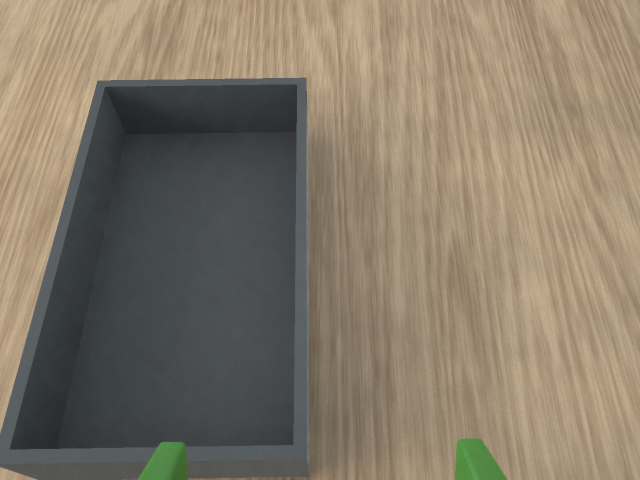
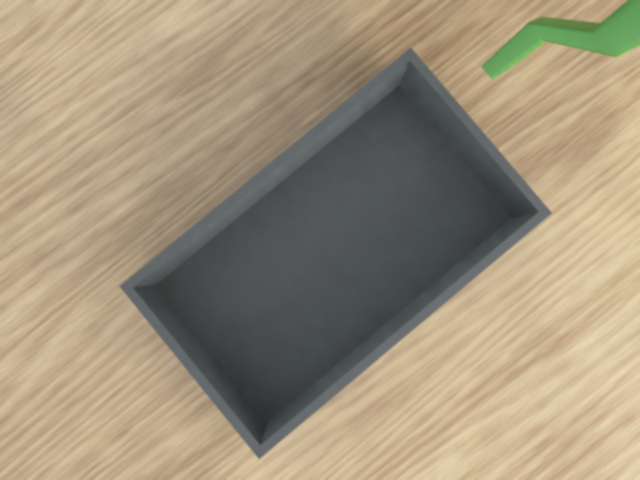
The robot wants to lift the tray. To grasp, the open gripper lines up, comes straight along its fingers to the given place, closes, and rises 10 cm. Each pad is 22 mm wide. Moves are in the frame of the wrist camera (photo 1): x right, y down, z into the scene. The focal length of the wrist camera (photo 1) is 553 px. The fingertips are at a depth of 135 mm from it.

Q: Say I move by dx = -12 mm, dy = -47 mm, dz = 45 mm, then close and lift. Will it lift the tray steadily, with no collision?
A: No.

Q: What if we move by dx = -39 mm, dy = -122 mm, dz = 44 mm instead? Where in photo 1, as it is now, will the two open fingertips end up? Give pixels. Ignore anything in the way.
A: (98, 45) and (299, 43)
